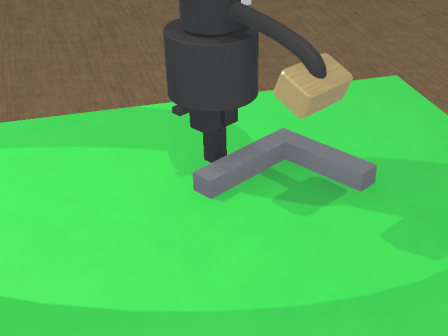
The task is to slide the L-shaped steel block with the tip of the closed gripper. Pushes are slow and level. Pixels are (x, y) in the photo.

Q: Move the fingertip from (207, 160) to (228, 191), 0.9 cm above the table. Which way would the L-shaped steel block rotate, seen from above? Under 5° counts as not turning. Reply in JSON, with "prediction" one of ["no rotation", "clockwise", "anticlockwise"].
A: {"prediction": "anticlockwise"}
